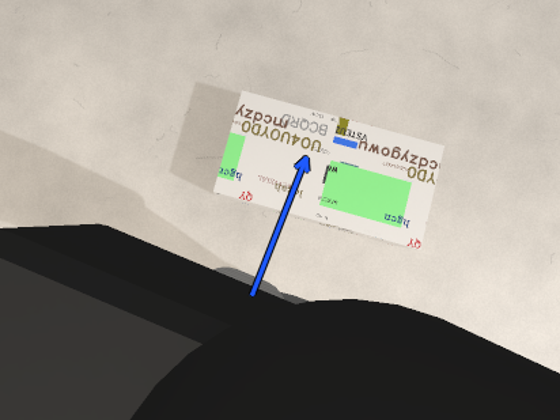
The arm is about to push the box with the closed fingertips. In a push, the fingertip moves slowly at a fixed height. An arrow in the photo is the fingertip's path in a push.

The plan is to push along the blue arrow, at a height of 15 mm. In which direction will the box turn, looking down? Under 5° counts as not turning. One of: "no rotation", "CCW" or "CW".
CW
